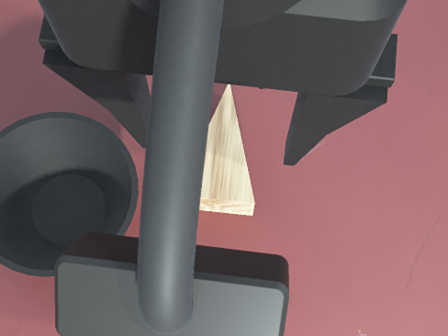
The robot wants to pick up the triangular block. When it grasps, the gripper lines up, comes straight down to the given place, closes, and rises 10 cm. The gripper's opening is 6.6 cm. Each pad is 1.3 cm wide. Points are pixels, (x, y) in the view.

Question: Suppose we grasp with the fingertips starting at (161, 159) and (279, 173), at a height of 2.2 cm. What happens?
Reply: It's held firmly, and lifts cleanly.
